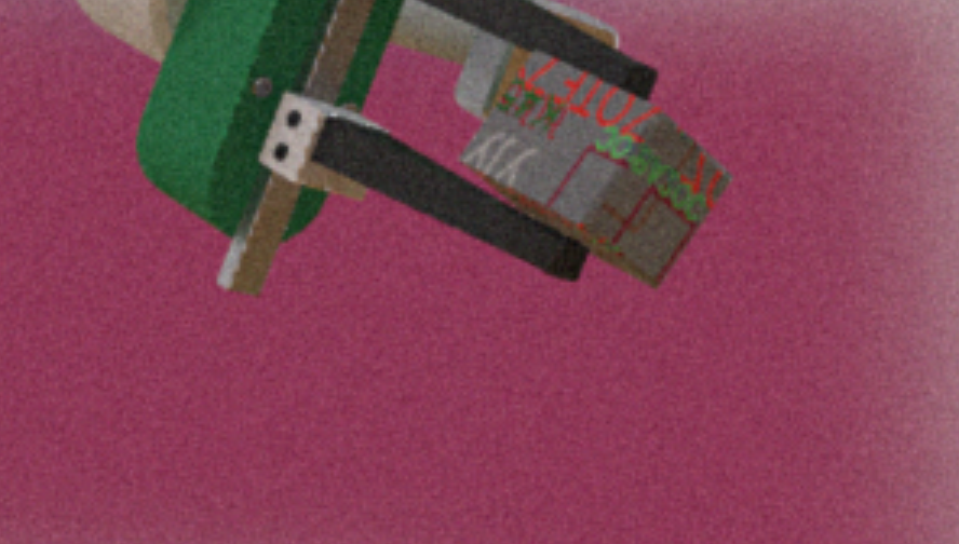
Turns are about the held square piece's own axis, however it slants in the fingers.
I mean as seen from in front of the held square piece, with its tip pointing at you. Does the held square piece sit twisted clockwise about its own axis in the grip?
Yes
